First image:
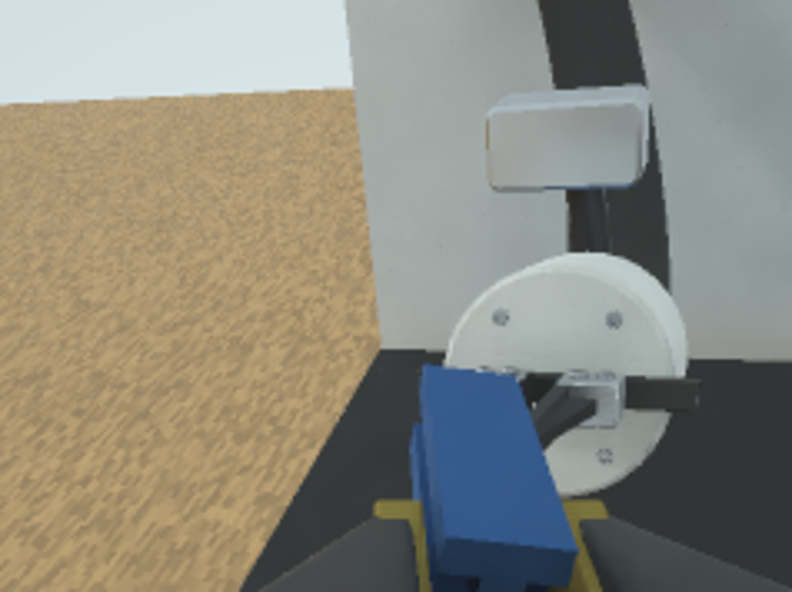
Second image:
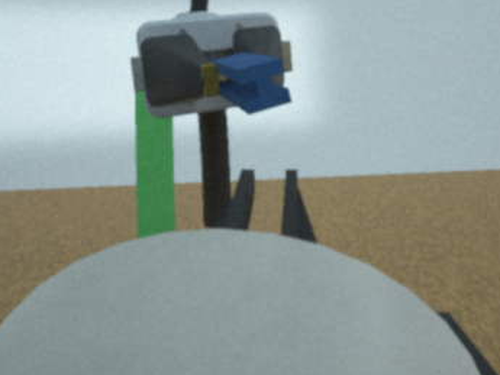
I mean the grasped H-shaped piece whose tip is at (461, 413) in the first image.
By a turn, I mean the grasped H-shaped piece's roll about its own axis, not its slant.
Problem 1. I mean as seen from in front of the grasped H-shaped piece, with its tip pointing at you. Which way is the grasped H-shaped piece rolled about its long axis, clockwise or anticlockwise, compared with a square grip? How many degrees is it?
Anticlockwise, 8°
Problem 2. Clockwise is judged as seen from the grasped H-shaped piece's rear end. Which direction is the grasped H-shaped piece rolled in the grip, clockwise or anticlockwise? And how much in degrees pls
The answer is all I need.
Clockwise, 8°
